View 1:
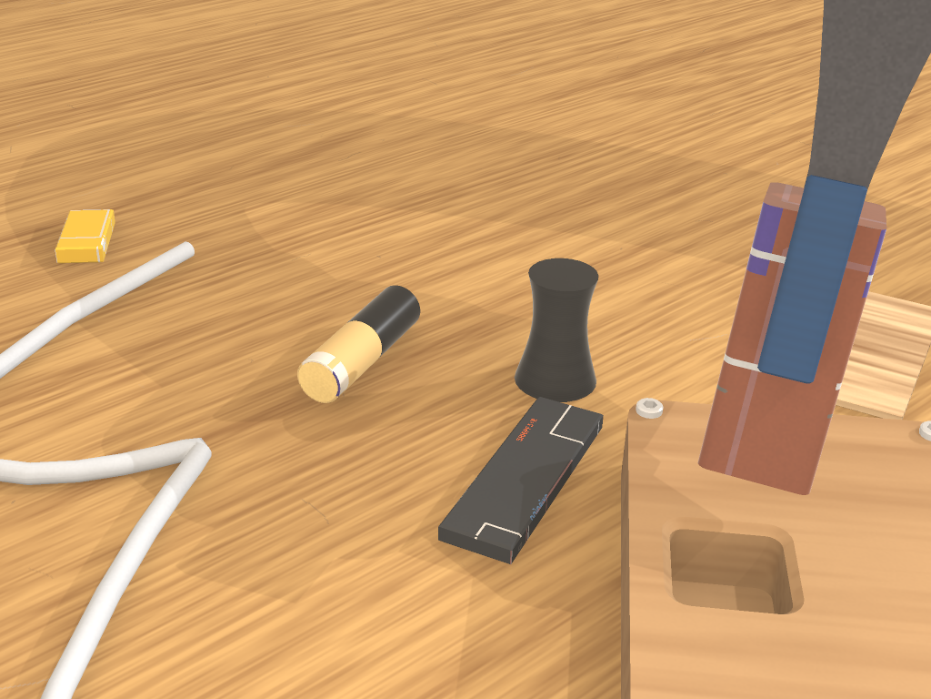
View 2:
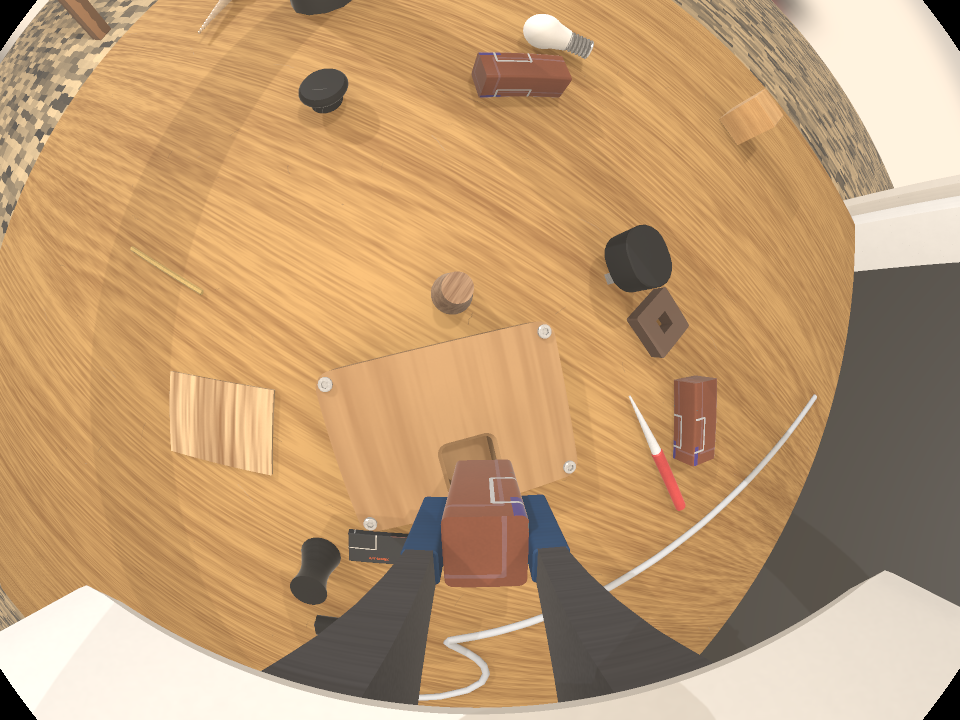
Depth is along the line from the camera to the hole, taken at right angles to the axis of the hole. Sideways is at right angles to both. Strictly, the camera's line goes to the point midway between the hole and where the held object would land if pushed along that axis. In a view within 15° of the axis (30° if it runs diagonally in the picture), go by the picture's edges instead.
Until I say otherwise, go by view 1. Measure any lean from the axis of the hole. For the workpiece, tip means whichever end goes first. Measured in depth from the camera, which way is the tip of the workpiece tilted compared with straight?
Toward the camera

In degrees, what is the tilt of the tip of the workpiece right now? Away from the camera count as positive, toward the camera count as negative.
-12°

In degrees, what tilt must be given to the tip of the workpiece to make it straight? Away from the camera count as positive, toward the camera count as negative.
+12°

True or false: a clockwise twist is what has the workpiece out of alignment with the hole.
True

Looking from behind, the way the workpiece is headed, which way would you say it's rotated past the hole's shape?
Clockwise.

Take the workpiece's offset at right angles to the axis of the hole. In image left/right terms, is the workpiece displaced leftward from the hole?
No

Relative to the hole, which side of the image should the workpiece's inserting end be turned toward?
Right

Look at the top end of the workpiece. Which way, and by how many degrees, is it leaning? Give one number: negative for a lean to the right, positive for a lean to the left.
-4°
